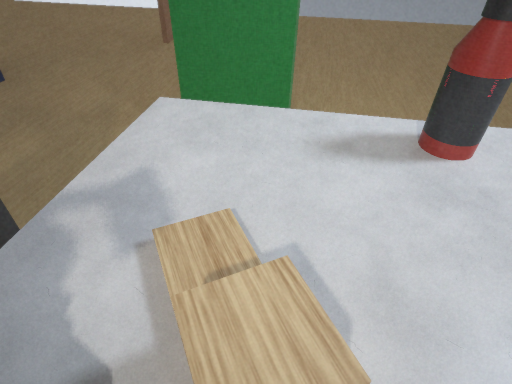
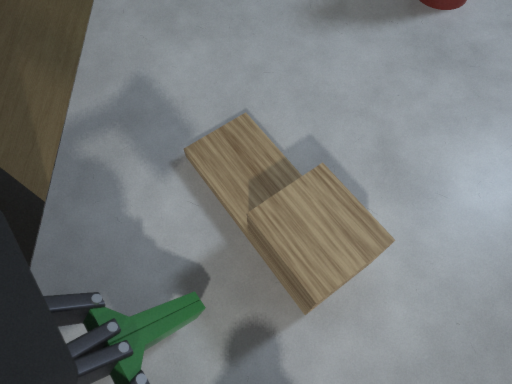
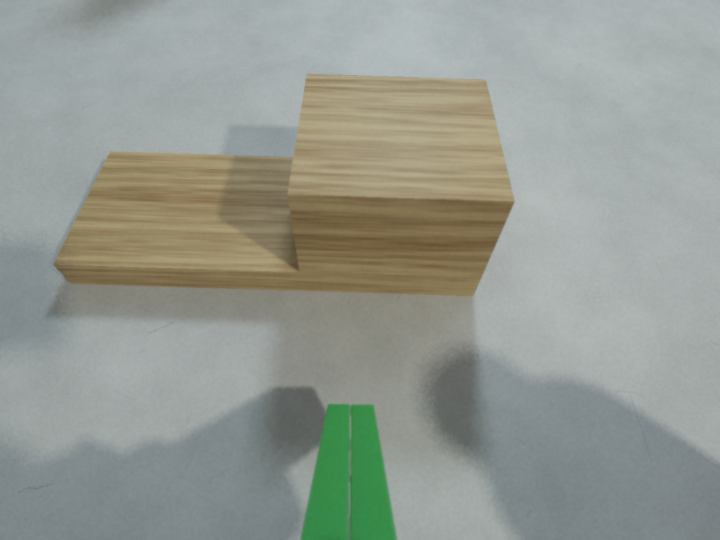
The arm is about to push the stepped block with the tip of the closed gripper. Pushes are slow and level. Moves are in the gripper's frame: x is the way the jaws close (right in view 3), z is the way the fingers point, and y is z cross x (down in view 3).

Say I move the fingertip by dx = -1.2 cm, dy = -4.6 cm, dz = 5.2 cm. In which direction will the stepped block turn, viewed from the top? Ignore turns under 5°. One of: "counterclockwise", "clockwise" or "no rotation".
clockwise

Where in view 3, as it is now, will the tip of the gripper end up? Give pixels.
(318, 211)

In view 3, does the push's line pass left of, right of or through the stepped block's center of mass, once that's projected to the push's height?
Left of it
